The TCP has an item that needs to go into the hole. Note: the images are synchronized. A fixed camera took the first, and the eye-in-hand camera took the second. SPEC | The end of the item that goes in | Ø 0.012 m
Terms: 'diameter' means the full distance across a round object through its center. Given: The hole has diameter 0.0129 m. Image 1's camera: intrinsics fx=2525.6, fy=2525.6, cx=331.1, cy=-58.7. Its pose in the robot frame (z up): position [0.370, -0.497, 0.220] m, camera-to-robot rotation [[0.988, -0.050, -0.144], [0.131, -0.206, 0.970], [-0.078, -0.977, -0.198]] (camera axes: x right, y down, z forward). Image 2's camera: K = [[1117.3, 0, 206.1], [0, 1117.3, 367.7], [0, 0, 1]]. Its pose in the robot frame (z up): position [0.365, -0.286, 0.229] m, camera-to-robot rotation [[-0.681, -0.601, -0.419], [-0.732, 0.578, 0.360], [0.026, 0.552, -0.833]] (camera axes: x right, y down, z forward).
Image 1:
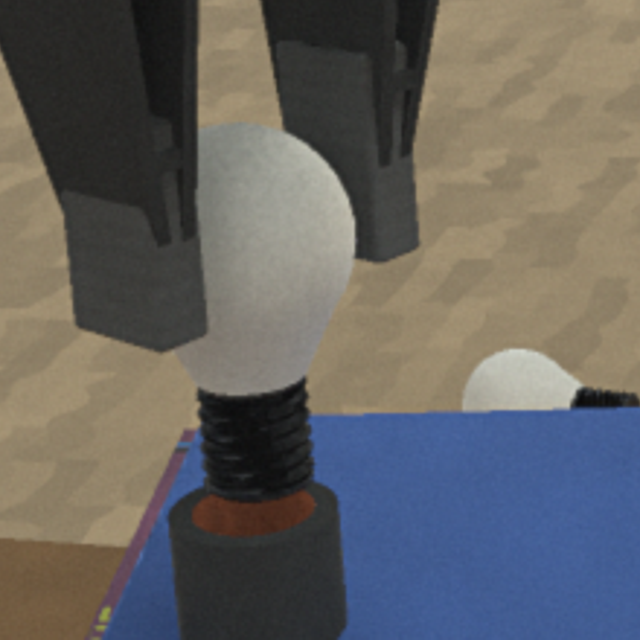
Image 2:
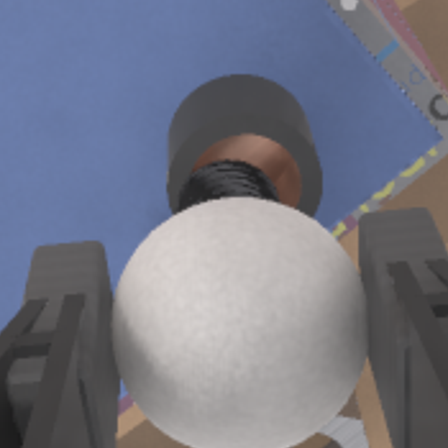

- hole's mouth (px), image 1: [253, 509]
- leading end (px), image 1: [259, 481]
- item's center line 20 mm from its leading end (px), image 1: [243, 300]
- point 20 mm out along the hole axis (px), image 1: [236, 327]
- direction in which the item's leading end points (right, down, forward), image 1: [0.08, 0.98, 0.20]
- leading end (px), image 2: [227, 205]
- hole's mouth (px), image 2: [244, 188]
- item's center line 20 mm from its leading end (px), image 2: [236, 293]
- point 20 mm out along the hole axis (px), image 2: [255, 272]
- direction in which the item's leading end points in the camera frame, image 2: [-0.03, -0.55, 0.83]
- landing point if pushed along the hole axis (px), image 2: [227, 197]
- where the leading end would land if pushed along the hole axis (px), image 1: [261, 500]
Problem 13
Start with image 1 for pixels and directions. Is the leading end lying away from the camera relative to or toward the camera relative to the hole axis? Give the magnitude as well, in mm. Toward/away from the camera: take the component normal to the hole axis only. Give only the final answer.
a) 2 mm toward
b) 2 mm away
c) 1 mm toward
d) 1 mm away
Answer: b
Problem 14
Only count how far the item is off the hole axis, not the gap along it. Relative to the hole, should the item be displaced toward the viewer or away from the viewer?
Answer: Toward the viewer
